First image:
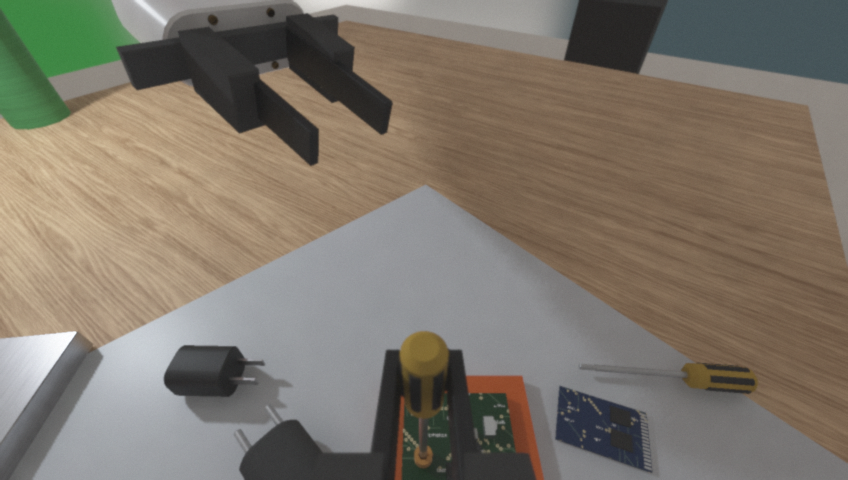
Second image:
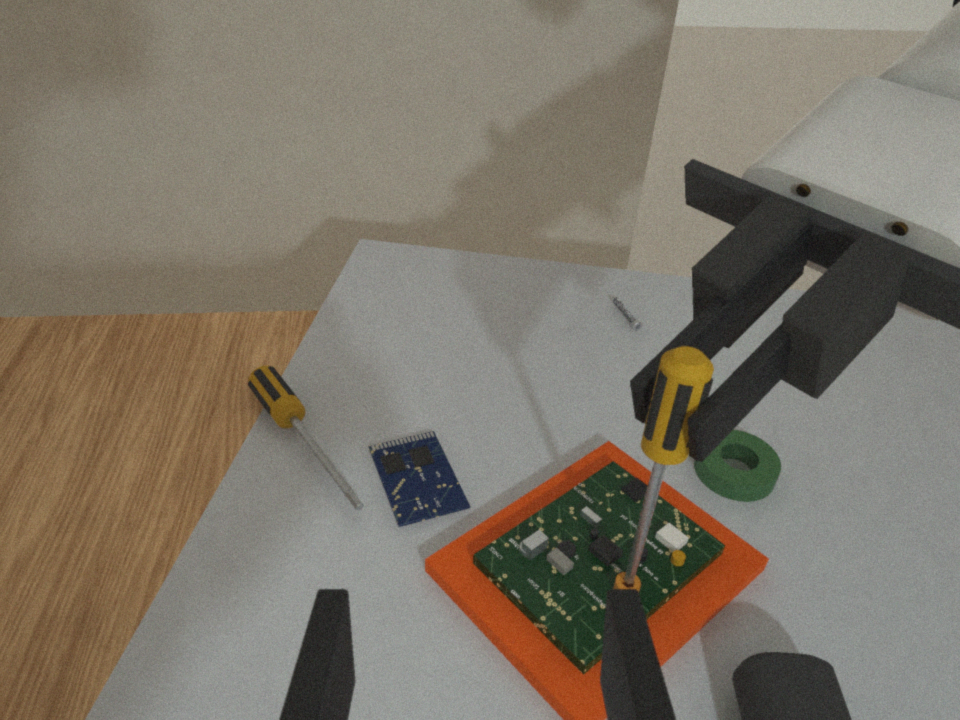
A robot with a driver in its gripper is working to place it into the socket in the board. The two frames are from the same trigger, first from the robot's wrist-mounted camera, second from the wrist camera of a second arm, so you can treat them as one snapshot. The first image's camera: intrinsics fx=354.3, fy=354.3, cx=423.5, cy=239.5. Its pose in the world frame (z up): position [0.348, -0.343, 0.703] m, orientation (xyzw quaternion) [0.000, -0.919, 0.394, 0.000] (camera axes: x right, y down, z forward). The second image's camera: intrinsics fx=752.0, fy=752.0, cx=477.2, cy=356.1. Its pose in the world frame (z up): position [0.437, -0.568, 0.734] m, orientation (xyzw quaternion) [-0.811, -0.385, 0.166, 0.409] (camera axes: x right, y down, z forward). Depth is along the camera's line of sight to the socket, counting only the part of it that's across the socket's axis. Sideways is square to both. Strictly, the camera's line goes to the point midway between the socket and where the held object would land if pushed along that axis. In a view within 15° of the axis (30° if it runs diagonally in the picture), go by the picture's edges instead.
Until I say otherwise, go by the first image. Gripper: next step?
It's lined up and straight, so guide it straight in.
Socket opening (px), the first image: (423, 454)
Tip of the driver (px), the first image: (423, 453)
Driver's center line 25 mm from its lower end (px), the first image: (423, 437)
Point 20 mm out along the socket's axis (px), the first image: (423, 441)
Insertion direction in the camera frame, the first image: [0.00, 0.72, 0.69]
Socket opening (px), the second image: (628, 582)
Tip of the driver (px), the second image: (628, 580)
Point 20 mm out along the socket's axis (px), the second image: (637, 549)
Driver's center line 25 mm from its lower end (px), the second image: (640, 537)
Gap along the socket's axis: 1.3 mm
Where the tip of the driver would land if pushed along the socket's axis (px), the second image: (628, 582)
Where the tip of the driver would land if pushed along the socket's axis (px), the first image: (423, 454)

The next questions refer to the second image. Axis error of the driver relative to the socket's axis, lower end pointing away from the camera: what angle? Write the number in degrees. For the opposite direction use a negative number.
0

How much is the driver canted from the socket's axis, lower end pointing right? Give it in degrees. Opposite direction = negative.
0
